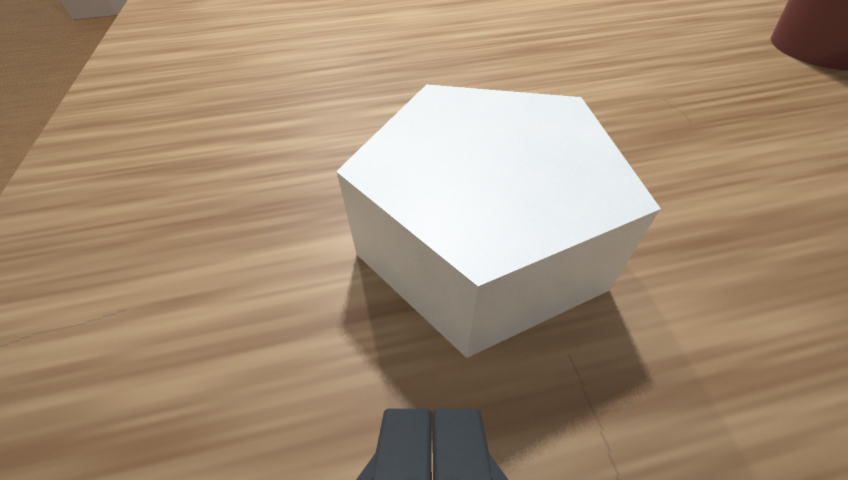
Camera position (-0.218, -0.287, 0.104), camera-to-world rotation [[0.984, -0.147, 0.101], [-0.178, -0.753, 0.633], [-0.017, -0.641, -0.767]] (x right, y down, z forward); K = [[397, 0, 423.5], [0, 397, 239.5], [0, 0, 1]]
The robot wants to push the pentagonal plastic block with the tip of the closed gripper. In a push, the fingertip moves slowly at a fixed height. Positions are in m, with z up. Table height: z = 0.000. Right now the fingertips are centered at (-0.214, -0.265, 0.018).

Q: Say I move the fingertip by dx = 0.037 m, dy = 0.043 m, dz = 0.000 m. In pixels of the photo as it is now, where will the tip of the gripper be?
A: (533, 239)

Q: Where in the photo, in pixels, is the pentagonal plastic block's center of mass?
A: (487, 203)

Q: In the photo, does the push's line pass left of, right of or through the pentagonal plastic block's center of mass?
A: Right of it

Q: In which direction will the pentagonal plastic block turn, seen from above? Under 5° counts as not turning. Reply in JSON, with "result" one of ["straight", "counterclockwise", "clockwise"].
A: {"result": "counterclockwise"}

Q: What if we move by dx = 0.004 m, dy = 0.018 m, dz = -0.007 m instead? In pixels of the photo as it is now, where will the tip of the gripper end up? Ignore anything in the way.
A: (433, 353)

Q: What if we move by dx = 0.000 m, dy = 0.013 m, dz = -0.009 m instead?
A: (421, 376)

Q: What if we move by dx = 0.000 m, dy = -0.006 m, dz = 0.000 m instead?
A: (437, 455)
